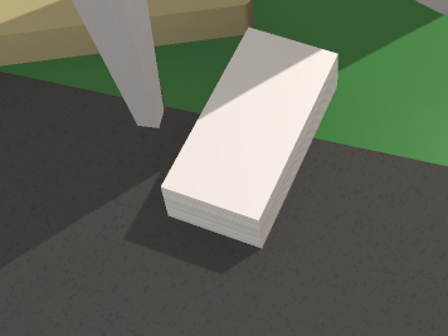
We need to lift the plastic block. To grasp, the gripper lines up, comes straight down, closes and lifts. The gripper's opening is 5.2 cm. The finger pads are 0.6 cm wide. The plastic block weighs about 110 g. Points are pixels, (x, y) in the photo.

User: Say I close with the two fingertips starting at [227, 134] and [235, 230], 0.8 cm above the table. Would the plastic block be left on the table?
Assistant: Yes
